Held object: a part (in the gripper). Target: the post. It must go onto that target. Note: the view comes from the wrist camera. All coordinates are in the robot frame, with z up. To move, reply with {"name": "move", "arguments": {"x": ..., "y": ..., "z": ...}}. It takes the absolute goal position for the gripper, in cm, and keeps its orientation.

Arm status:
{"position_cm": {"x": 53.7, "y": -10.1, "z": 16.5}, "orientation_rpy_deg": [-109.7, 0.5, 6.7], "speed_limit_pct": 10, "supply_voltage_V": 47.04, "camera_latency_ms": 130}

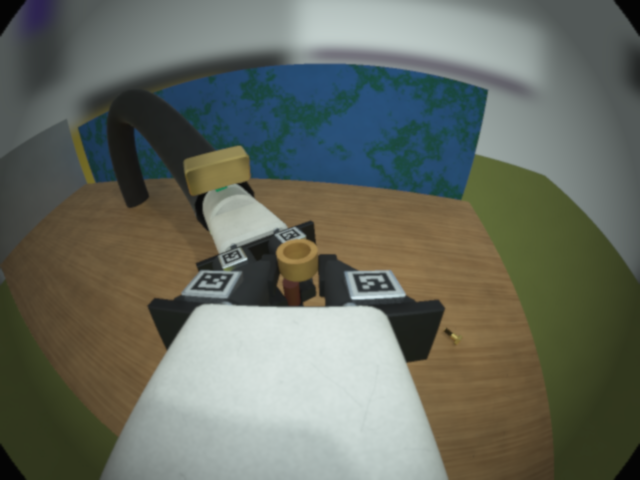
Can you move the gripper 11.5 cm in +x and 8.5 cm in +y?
{"name": "move", "arguments": {"x": 65.2, "y": -1.6, "z": 16.5}}
